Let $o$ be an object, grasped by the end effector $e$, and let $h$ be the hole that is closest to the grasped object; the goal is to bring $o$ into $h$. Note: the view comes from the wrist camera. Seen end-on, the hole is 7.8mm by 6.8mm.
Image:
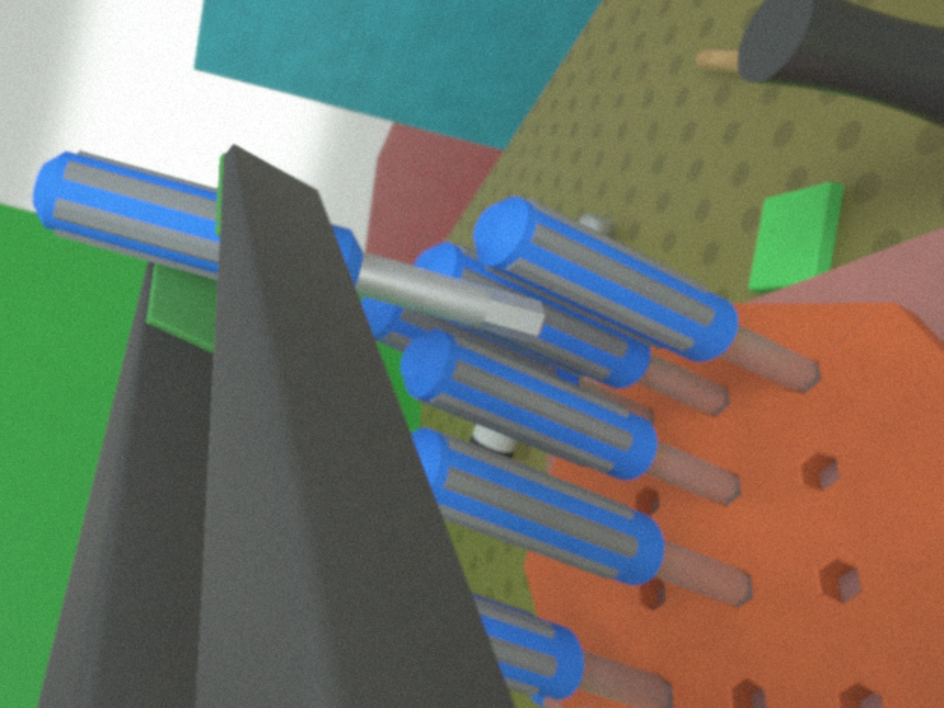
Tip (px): [536, 322]
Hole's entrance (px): [817, 470]
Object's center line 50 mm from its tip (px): [259, 245]
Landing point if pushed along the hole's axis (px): [831, 455]
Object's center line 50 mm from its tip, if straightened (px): [285, 208]
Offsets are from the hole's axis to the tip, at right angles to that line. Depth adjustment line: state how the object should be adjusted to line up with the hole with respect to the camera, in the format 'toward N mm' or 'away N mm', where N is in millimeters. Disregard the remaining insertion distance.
away 1.0 mm
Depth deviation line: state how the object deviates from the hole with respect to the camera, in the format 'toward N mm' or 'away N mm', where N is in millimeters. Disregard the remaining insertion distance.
toward 1.0 mm
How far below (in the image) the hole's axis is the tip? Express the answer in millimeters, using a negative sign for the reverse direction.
-3.7
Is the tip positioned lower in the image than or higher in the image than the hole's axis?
Higher
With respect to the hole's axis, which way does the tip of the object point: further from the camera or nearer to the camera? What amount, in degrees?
Nearer, 13°
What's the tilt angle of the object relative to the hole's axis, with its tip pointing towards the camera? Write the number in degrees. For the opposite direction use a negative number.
+13
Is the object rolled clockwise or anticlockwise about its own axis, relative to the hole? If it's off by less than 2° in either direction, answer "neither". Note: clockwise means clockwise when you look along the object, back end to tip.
Anticlockwise
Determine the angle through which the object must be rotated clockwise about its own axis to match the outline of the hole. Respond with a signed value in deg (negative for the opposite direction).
+23
